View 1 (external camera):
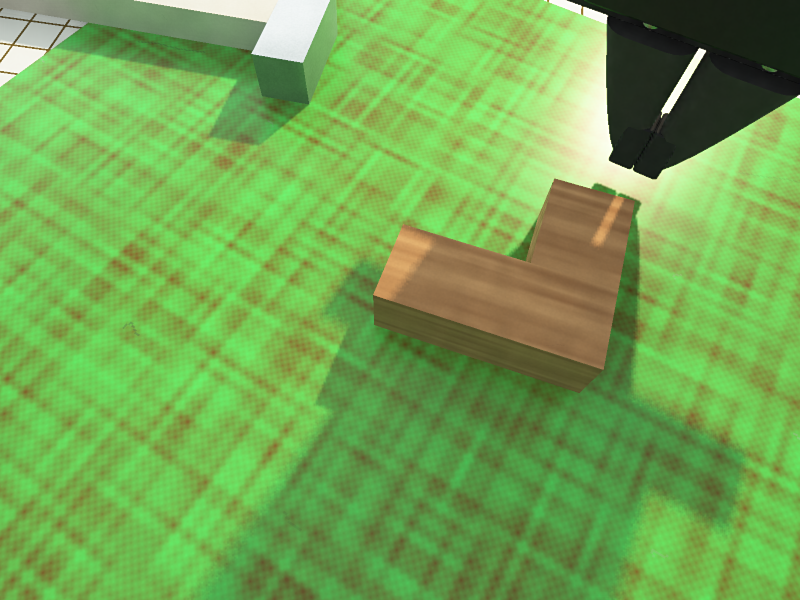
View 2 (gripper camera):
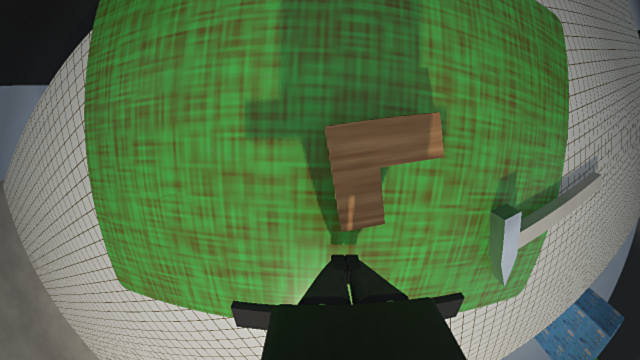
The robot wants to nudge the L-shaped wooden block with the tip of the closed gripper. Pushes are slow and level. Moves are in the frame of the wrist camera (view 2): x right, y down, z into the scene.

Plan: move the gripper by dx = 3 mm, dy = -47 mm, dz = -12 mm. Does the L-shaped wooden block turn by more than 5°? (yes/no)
yes

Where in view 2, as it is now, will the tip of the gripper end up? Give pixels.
(351, 198)

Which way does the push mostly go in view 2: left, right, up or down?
up

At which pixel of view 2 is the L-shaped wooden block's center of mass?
(375, 159)

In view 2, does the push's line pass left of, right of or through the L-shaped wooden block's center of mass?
Left of it
